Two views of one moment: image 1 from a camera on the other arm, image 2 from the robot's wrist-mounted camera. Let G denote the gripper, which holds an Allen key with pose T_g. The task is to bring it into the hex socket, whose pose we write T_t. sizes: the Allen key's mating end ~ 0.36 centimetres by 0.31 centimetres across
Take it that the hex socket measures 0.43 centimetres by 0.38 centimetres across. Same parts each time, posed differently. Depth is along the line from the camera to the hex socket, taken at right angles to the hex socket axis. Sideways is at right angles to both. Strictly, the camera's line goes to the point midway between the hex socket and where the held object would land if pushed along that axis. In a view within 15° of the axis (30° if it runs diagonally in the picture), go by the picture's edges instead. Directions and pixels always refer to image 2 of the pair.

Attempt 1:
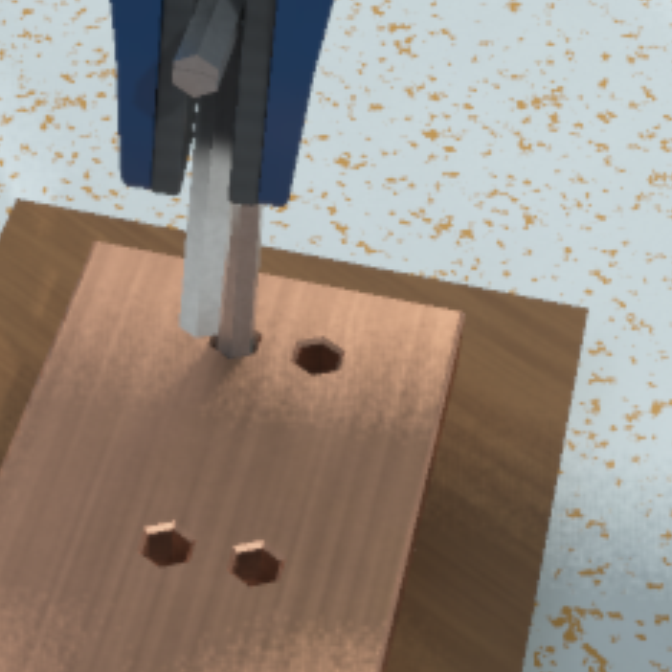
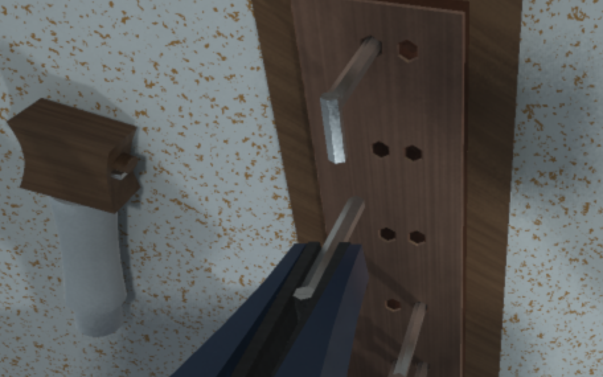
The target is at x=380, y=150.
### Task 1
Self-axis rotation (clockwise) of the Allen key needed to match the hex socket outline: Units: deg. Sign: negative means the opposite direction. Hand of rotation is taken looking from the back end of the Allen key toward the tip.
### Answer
0.9

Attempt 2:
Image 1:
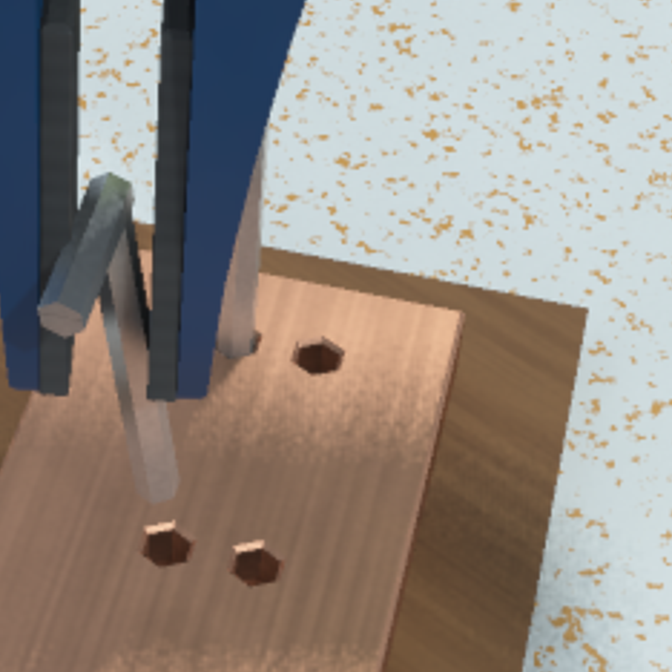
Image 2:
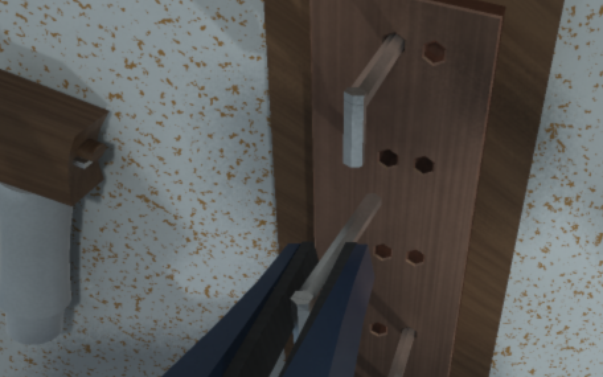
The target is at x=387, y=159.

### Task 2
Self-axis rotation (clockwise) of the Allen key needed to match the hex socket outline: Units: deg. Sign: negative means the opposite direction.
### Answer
-1.2

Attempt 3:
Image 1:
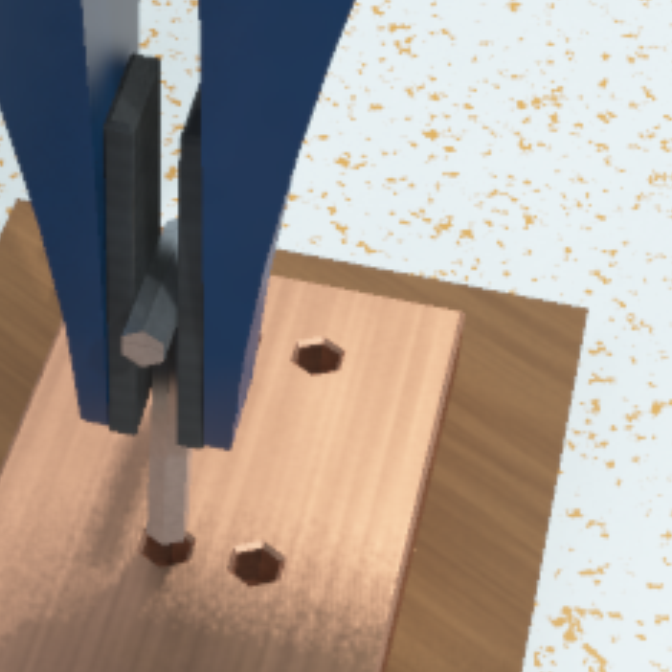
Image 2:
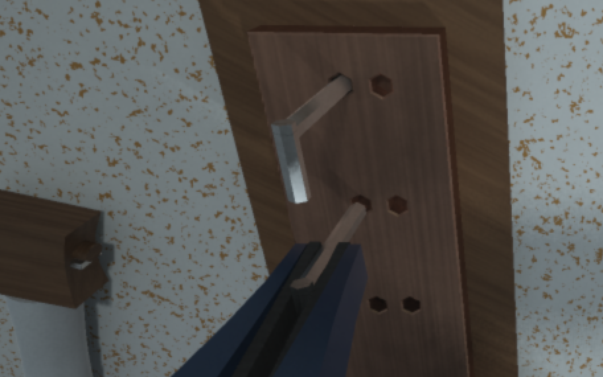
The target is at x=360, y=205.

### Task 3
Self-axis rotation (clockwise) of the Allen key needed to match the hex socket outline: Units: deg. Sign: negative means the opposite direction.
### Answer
0.0

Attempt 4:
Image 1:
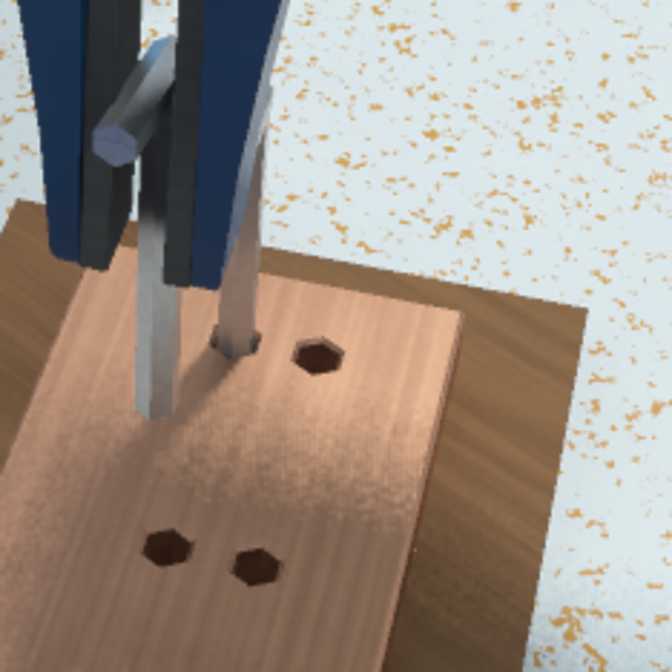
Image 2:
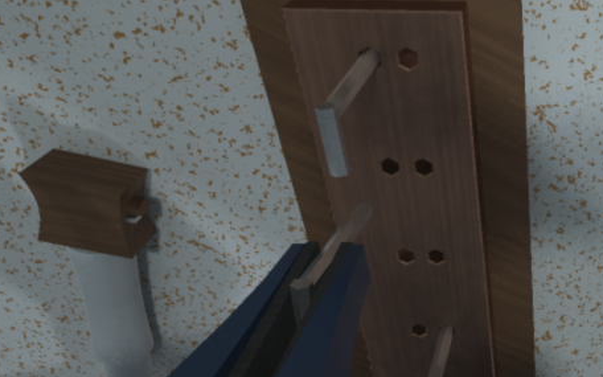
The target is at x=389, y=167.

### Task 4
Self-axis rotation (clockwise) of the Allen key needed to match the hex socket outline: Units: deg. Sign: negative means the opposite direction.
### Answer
-4.1

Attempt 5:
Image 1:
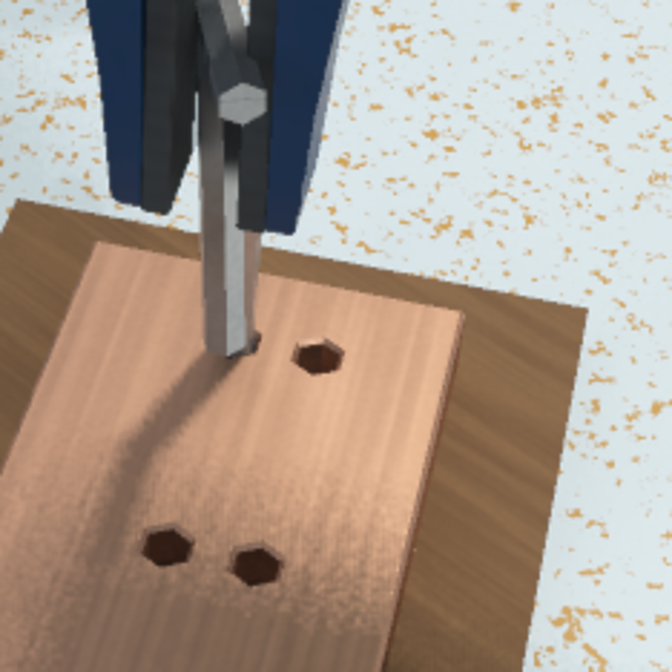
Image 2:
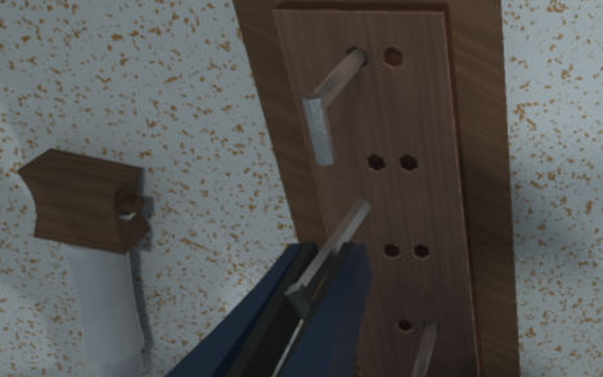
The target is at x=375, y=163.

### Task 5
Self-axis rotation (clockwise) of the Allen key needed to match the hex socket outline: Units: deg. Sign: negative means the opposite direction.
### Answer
22.3

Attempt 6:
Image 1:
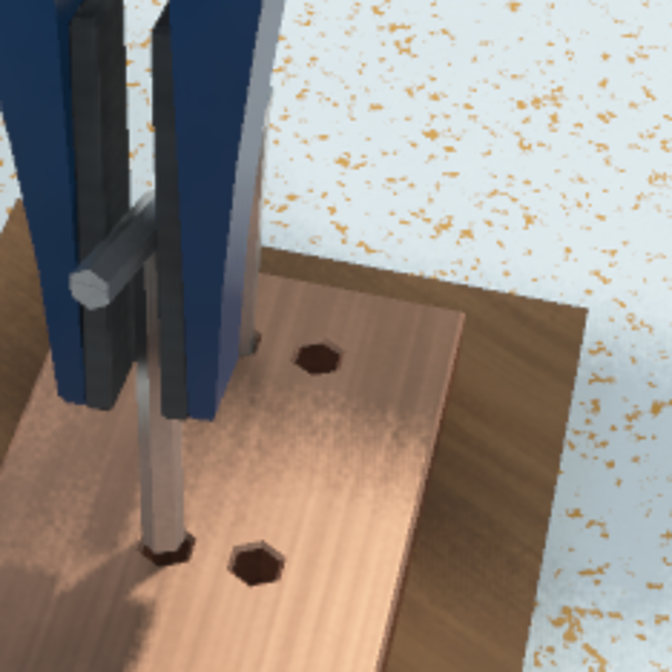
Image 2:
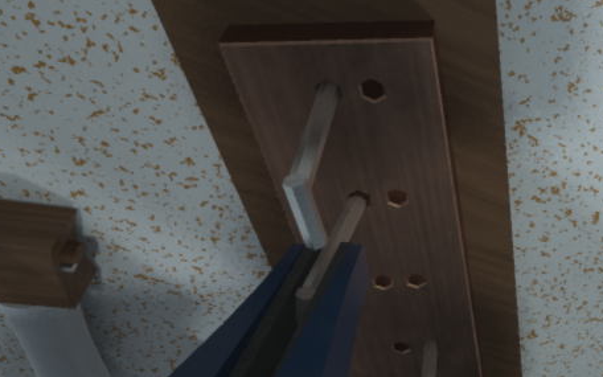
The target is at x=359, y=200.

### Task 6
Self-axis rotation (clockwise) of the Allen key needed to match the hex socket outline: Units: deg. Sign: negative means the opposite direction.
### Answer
-10.9
